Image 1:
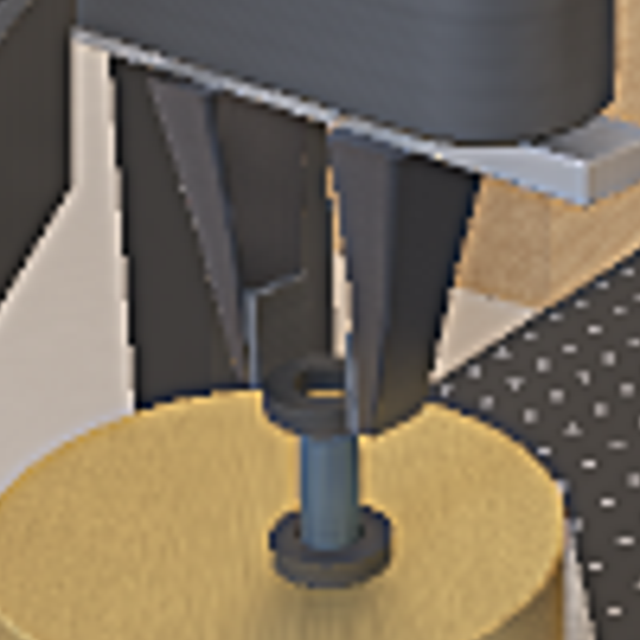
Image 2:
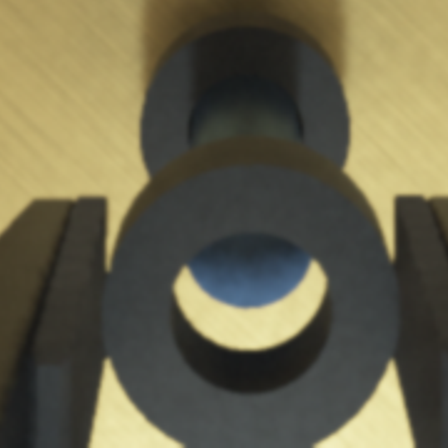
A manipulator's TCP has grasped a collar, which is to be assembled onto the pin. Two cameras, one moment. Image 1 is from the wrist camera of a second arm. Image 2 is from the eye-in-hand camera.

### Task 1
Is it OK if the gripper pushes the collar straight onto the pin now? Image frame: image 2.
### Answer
Yes. It's lined up and straight, so slide it straight on.
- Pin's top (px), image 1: [327, 429]
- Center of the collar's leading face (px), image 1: [327, 408]
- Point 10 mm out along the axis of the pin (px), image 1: [325, 369]
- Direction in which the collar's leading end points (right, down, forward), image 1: [-0.01, 0.93, 0.37]
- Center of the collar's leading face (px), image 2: [250, 272]
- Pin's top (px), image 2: [249, 242]
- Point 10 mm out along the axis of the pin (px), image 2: [252, 334]
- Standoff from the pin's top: 3.6 mm
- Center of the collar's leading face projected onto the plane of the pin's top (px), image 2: [249, 243]
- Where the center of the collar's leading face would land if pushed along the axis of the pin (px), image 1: [327, 429]
